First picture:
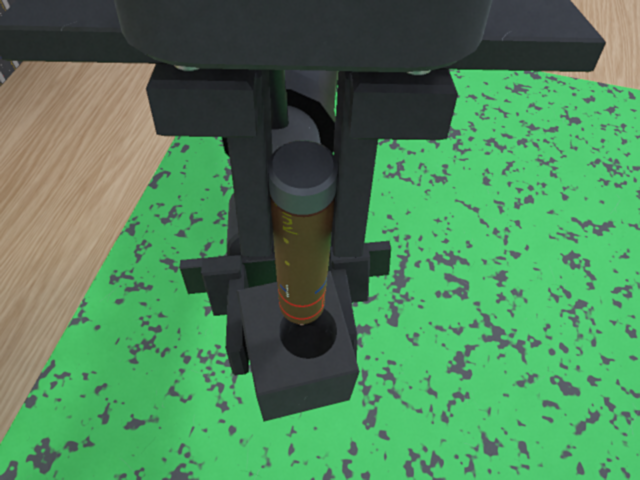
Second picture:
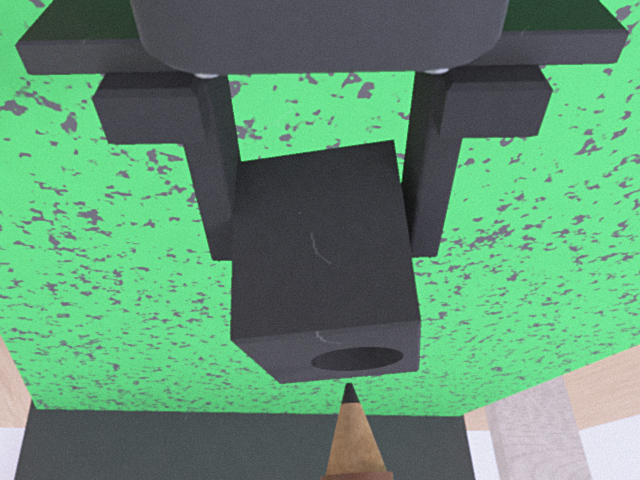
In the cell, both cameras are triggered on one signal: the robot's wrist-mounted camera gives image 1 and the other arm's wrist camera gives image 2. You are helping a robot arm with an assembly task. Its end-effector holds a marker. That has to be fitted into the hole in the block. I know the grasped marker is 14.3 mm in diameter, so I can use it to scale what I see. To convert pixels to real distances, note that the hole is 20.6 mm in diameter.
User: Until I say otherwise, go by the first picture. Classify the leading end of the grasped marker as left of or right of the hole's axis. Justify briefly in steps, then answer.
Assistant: Leading end at (301, 323), hole at (308, 330)
Gap along the axis ≈ 5.1 mm
Pushed straight in, it lands at (301, 328)
Its miss has a component of 6.6 px left
Scale that way ≈ 2.82 px/mm
Offset = 6.6 / 2.82 = 2.3 mm
So: left
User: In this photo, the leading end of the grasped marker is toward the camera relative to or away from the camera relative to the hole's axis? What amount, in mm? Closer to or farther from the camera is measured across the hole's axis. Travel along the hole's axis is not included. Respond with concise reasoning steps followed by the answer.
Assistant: The first picture: leading end at (301, 323), hole at (308, 330)
The second picture: leading end at (349, 383), hole at (357, 359)
Let g be the gap along the axis, d the offset away from the first picture's camera, and s the offset to the right in the first picture
s ≈ -2.3 mm
In the first picture it looks 2.4 mm out along the axis: 0.35 g + 0.94 d + 0.02 s = 2.4
In the second picture it looks 4.7 mm out along the axis: 0.97 g - 0.24 d + 0.04 s = 4.7
Solving: g = 5.1 mm, d = 0.7 mm
So: away, 0.7 mm
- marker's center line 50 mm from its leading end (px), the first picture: (302, 253)
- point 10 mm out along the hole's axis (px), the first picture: (308, 319)
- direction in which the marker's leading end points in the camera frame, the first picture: [-0.03, 0.51, 0.86]
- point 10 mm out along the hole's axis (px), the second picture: (361, 406)
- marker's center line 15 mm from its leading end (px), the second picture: (355, 458)
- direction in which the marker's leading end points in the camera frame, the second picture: [-0.06, -0.89, 0.46]
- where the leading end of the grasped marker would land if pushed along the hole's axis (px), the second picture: (347, 359)
